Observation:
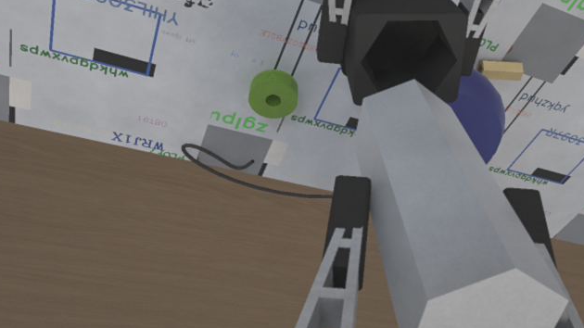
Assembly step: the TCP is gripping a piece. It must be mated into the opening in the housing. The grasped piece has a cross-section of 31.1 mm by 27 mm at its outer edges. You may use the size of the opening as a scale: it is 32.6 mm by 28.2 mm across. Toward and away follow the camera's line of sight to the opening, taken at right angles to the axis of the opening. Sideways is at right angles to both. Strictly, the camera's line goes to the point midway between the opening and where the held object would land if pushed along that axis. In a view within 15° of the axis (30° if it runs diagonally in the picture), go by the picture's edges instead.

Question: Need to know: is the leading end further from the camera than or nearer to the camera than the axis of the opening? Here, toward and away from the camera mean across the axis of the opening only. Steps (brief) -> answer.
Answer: Leading end at (402, 125), opening at (409, 61)
Gap along the axis ≈ 21.4 mm
Pushed straight in, it lands at (389, 92)
Its miss has a component of 20.0 px further from the camera
Scale that way ≈ 2.65 px/mm
Offset = 20.0 / 2.65 = 7.5 mm
=> further
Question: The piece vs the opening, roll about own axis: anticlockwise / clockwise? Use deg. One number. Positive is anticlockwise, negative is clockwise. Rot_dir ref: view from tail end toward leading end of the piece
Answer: +21
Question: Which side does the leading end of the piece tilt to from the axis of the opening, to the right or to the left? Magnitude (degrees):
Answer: left, 1 deg
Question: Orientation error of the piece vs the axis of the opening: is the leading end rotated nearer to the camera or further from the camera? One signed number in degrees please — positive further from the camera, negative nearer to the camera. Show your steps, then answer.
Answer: If it were straight, the piece would be seen about 33° from end-on
It's seen about 35° from end-on
Its tail end leans 35 - 33 = 2° further from the camera, so its leading end points nearer to the camera
=> -2
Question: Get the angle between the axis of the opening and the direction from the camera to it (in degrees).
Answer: 27 deg
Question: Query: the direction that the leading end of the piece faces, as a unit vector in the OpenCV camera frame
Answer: [-0.17, -0.48, 0.86]
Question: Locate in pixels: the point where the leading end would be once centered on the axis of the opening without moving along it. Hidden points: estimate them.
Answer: (425, 91)
